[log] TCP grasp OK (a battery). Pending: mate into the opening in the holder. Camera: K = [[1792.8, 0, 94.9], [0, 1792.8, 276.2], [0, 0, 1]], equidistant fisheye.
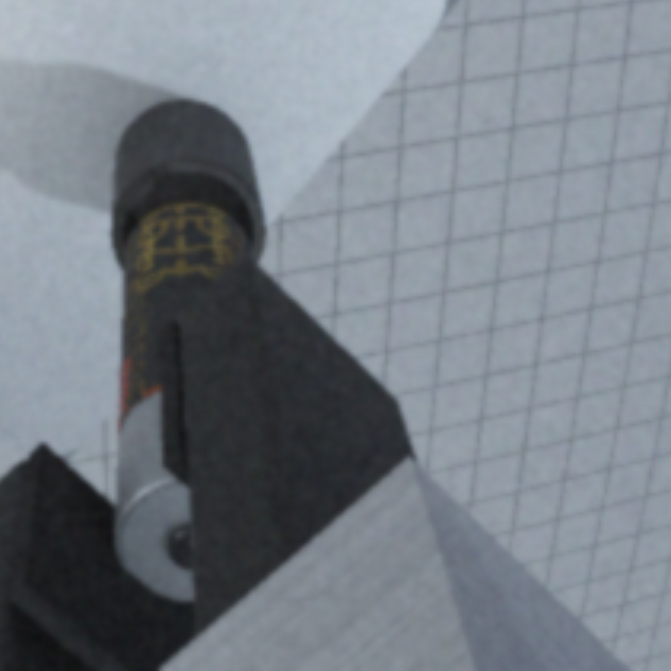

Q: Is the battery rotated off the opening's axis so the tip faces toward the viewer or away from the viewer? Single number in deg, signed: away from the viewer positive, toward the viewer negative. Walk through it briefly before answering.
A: If it were straight, the battery would be seen about 20° from end-on
It's seen about 30° from end-on
Its rear end leans 30 - 20 = 10° away from the viewer, so its tip points toward the viewer
So: -10

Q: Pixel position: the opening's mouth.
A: x=188, y=234

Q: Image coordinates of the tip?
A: x=187, y=259

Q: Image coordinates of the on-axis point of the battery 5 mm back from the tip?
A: x=188, y=281

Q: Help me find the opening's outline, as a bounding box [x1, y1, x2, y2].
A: [122, 171, 254, 295]

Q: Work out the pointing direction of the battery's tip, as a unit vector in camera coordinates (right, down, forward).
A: [0.03, -0.50, 0.86]

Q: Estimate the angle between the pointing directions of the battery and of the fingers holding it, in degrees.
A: 10°

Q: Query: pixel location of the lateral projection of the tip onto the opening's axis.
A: x=190, y=261

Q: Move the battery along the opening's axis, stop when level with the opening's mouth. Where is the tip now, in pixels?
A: x=185, y=231
